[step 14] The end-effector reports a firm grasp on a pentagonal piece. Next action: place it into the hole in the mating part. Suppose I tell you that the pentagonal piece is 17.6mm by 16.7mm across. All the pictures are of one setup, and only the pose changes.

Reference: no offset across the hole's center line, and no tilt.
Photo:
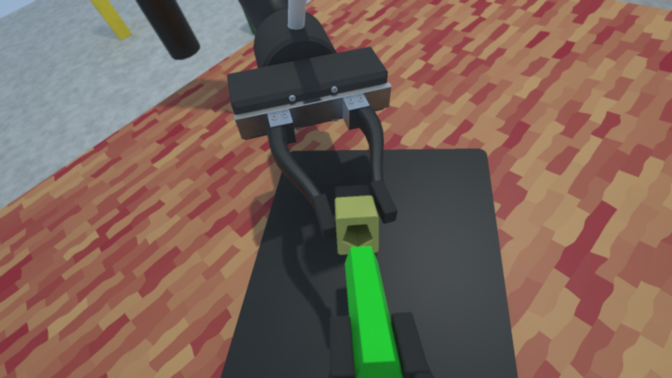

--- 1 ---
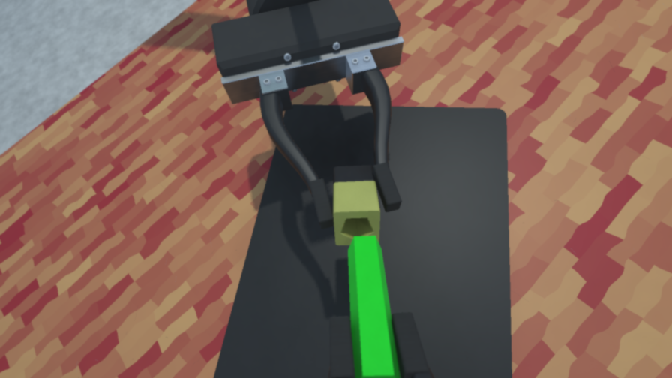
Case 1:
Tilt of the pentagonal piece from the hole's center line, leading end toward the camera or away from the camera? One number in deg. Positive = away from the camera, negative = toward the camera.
0
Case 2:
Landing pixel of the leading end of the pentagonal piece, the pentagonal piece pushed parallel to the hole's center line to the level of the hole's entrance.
[363, 229]
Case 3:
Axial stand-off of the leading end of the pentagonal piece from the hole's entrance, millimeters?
12 mm

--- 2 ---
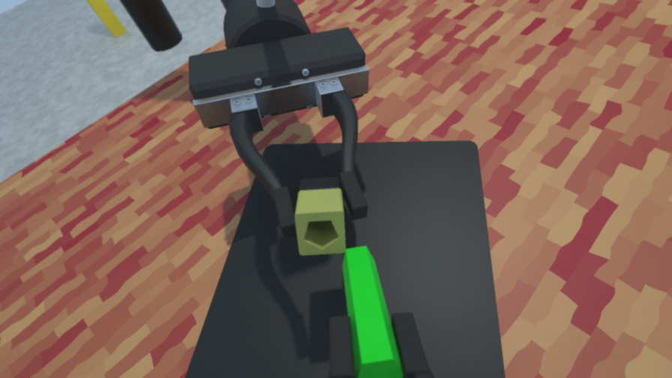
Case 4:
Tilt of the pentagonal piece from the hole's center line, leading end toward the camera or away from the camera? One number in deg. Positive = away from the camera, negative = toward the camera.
1
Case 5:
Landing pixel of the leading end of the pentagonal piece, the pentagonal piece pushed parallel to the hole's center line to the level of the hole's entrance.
[357, 258]
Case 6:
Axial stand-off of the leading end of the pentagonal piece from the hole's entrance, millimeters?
0 mm

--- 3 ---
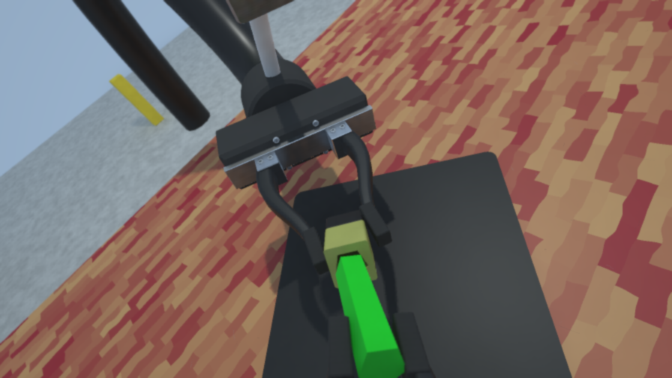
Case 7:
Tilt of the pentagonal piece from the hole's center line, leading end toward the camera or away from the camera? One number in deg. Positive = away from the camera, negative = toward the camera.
1
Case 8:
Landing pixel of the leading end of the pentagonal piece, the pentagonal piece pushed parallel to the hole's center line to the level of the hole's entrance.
[351, 265]
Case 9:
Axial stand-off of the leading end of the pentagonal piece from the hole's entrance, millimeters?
3 mm

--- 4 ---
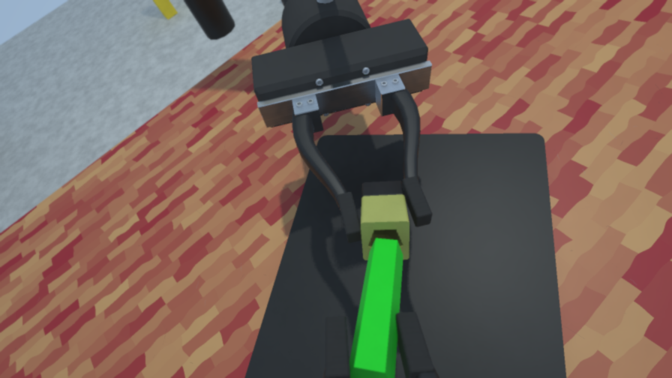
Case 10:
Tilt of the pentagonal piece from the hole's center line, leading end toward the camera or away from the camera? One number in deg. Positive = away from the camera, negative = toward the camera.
-4
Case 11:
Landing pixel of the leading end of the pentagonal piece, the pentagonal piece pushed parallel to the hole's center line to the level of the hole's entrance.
[385, 244]
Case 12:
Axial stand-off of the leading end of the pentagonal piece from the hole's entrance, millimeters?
4 mm

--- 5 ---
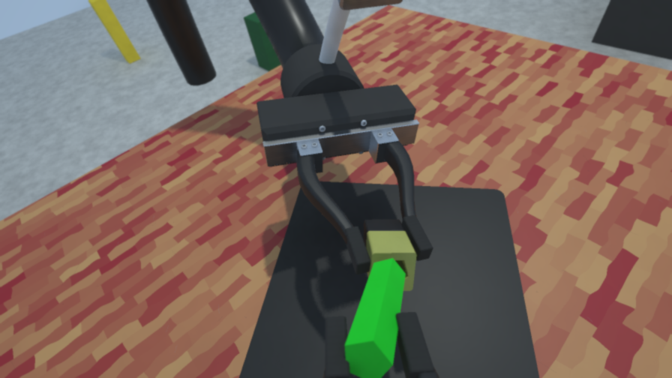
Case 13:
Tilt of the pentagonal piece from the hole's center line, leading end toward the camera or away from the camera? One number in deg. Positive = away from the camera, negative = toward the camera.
12
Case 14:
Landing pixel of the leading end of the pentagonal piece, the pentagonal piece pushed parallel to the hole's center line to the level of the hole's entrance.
[385, 264]
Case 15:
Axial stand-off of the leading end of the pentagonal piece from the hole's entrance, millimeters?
7 mm
